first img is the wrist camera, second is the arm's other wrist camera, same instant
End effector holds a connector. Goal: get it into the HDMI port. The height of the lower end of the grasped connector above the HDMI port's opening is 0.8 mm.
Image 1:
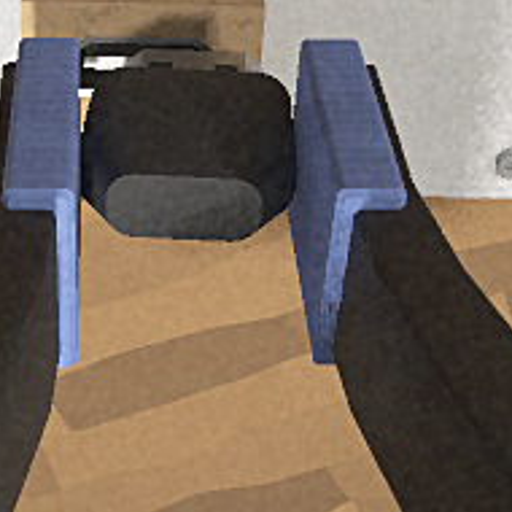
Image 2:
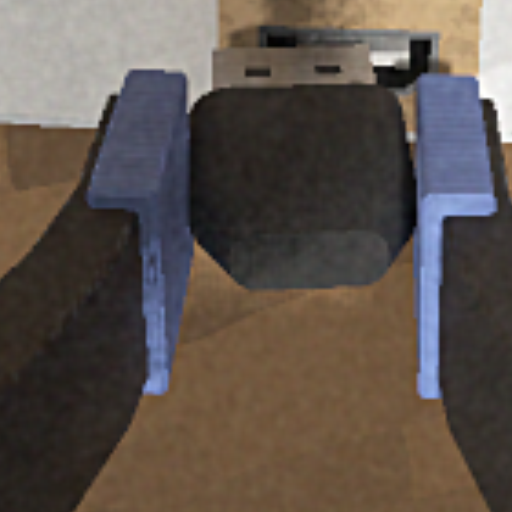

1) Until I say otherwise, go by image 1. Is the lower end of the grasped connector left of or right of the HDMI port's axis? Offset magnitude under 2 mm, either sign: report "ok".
right

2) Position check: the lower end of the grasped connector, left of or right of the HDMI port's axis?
right

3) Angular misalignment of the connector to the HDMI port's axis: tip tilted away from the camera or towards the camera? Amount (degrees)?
8° away

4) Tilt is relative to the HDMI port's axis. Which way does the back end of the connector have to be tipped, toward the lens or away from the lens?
Away from the lens

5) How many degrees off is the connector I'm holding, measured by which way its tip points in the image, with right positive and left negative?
4°
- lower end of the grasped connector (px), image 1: (194, 70)
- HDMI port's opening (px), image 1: (141, 67)
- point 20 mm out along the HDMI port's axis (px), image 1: (146, 184)
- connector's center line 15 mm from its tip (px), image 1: (189, 137)
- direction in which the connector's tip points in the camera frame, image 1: [0.09, -0.47, 0.88]
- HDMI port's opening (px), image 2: (348, 62)
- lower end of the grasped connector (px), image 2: (290, 66)
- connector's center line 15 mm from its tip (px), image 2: (299, 163)
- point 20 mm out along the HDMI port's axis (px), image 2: (345, 169)
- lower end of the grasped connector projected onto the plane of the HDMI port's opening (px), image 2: (291, 62)
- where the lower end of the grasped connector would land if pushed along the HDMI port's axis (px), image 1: (193, 66)

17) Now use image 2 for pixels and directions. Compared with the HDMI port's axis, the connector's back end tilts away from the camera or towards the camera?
away

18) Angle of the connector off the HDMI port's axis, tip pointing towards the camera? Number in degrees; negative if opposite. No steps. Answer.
+7

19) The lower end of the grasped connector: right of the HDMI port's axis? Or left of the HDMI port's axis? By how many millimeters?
5 mm left

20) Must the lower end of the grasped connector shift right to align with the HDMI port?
yes
